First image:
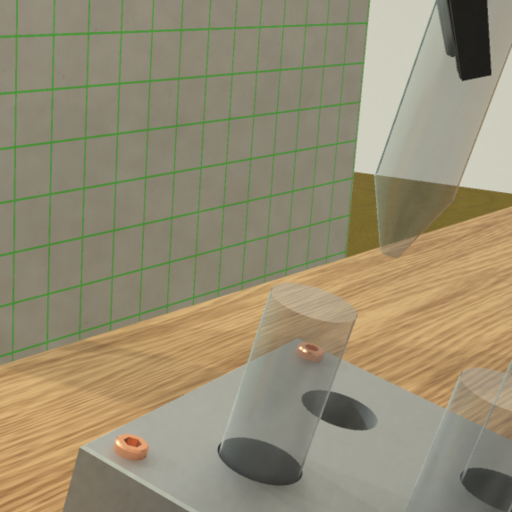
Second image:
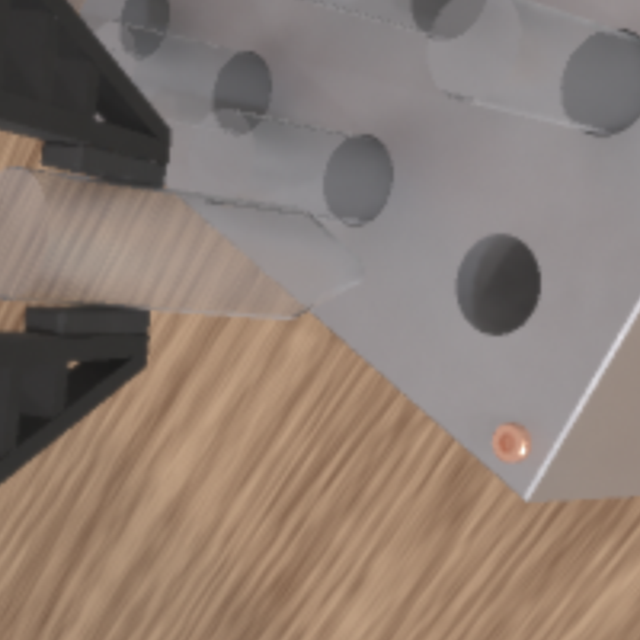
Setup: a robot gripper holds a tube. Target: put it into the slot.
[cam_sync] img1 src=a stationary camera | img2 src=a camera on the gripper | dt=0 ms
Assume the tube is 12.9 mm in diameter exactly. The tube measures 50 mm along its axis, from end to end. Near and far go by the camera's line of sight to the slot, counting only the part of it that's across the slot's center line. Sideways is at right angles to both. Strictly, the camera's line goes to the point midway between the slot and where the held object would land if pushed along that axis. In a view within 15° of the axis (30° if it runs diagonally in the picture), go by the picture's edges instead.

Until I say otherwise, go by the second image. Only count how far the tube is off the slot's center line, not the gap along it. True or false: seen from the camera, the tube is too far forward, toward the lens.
True
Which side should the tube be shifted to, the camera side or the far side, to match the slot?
The far side, 1.0 mm.
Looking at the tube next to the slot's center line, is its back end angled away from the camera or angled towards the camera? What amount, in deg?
0°
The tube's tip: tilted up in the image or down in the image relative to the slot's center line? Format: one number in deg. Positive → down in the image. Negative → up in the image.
0
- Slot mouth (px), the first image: (339, 409)
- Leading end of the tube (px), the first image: (389, 253)
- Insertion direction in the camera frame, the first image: [-0.22, 0.88, 0.42]
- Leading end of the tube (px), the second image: (354, 270)
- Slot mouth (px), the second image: (497, 284)
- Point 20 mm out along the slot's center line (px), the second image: (399, 274)
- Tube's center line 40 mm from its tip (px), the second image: (89, 241)
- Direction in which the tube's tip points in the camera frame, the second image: [0.76, 0.06, 0.65]
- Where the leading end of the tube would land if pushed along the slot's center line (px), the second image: (503, 286)
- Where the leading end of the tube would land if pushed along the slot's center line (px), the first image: (333, 407)
